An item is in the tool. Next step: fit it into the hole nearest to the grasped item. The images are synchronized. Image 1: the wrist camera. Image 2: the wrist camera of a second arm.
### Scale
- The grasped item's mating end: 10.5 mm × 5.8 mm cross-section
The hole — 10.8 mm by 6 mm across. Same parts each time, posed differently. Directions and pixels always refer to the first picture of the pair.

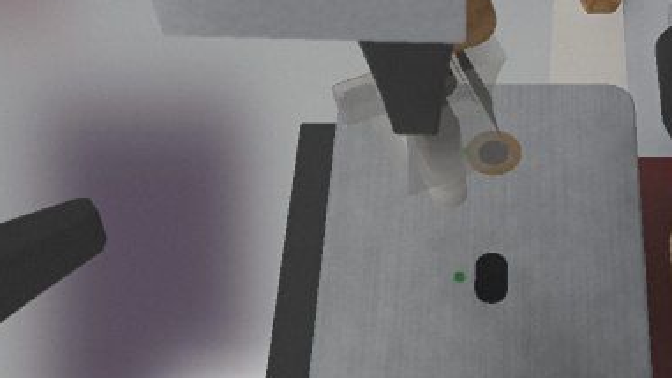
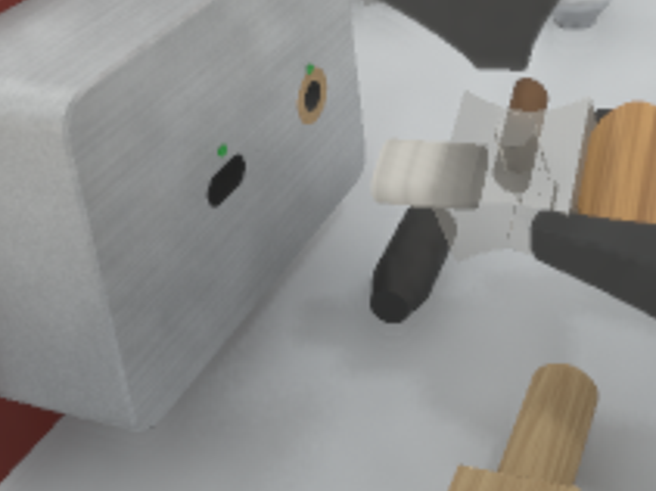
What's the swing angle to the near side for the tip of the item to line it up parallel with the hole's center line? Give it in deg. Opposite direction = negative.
-5
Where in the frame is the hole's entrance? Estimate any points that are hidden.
(491, 277)
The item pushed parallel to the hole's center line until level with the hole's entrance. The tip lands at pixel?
(451, 278)
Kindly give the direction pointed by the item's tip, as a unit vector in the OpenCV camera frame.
[0.07, 0.55, 0.83]

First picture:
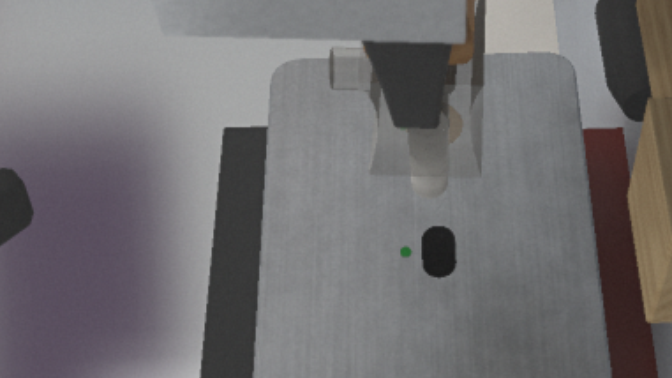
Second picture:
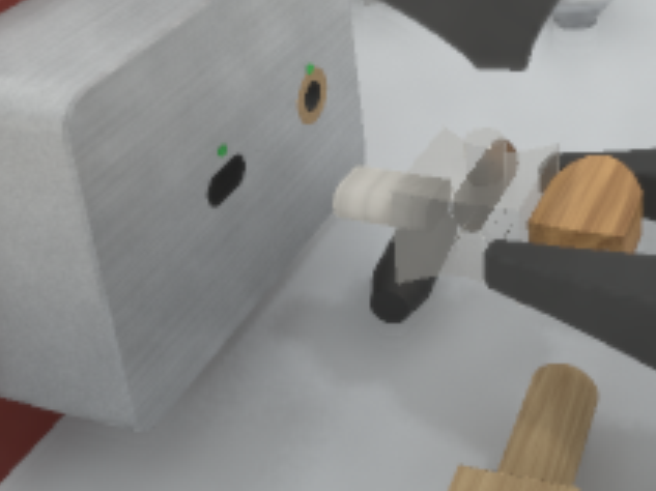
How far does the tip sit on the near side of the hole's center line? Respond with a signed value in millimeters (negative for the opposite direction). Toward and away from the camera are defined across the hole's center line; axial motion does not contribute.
-1.5
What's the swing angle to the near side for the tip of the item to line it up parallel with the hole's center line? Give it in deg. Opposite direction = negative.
-1
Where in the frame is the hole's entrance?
(438, 251)
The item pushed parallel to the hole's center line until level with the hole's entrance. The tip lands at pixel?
(433, 244)
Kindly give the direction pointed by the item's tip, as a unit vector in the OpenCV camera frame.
[-0.01, 0.49, 0.87]

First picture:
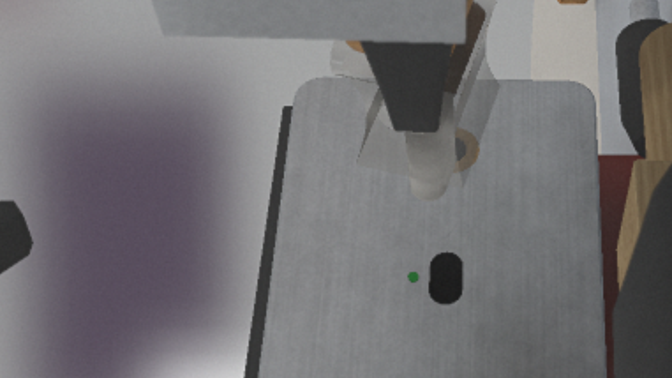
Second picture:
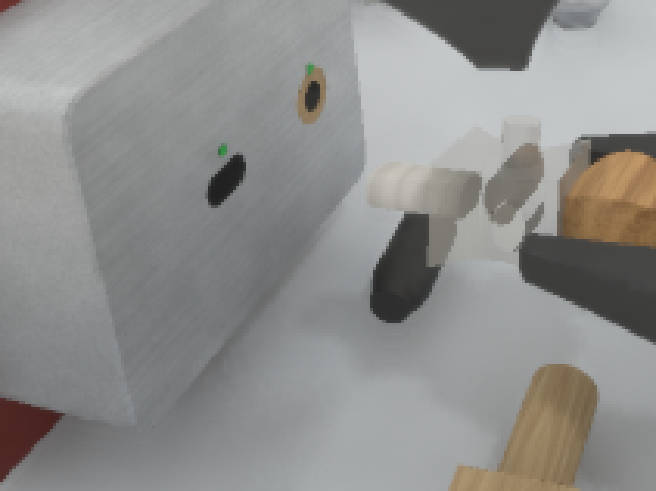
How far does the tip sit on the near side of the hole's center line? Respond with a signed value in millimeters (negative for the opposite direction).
-4.2
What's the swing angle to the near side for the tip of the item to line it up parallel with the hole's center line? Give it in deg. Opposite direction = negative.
-3
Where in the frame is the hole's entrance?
(446, 278)
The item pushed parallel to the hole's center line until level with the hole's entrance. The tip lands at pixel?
(439, 258)
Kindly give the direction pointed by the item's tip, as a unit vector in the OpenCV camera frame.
[0.01, 0.50, 0.86]

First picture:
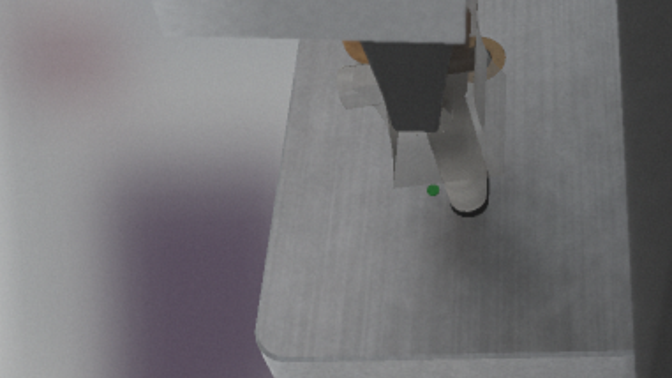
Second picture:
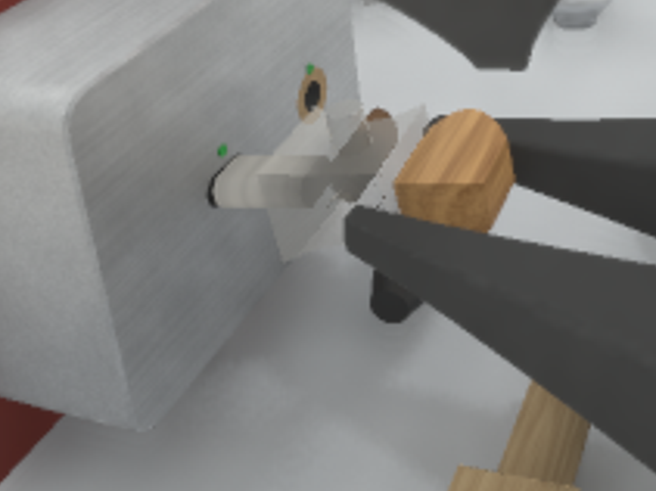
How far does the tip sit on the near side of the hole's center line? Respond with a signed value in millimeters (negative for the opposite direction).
0.0
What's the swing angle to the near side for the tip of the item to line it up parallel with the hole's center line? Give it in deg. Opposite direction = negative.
-5
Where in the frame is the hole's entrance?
(470, 189)
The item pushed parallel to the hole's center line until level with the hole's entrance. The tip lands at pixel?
(469, 189)
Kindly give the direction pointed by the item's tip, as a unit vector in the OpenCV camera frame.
[0.21, 0.56, 0.80]

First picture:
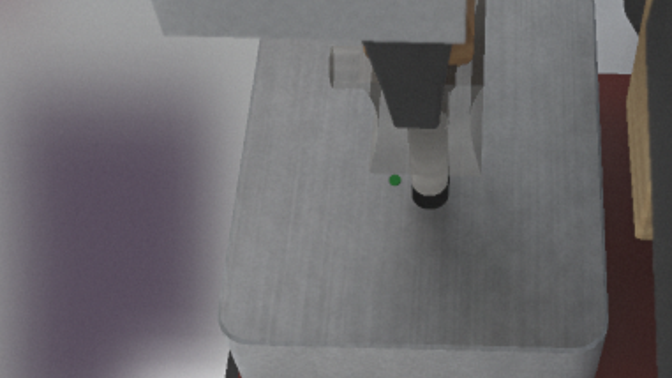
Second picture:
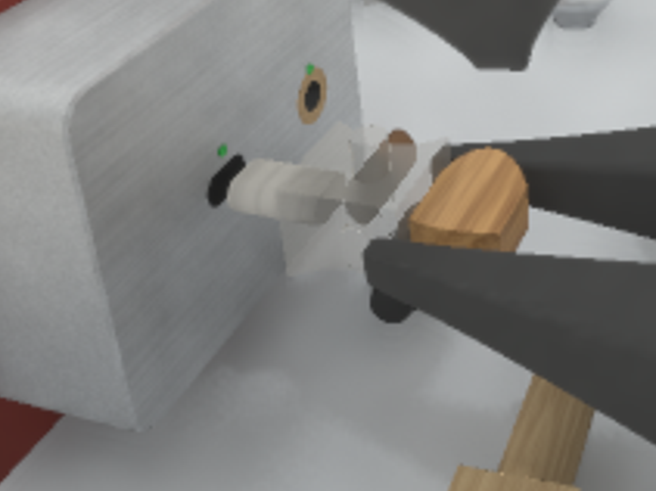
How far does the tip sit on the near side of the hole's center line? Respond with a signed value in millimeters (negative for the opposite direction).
0.1
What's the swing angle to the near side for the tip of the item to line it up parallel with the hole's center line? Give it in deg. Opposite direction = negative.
0
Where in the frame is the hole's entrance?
(430, 181)
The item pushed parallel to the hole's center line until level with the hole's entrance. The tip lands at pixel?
(430, 182)
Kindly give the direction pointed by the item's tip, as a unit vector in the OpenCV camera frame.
[-0.01, 0.47, 0.88]

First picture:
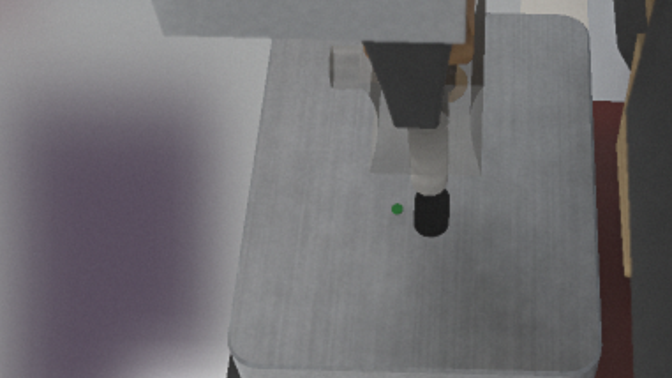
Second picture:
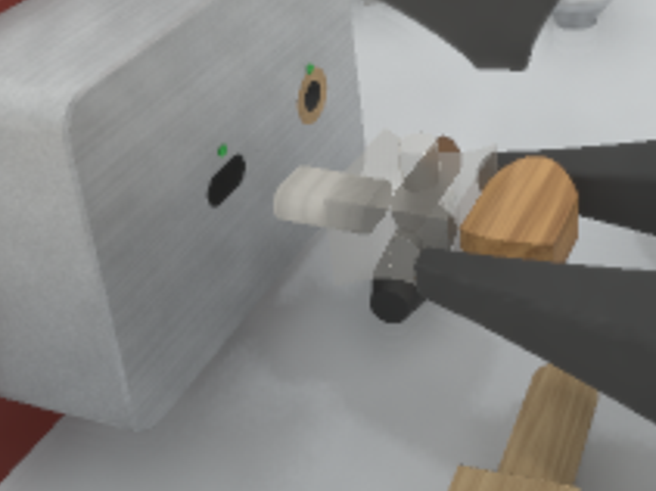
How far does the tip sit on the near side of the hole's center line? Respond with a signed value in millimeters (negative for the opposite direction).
0.0
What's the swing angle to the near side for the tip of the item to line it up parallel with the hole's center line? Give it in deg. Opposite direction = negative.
0
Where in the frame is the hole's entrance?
(431, 210)
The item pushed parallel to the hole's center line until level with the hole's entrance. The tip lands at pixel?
(432, 210)
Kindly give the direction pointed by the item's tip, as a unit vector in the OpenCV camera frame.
[-0.01, 0.47, 0.88]
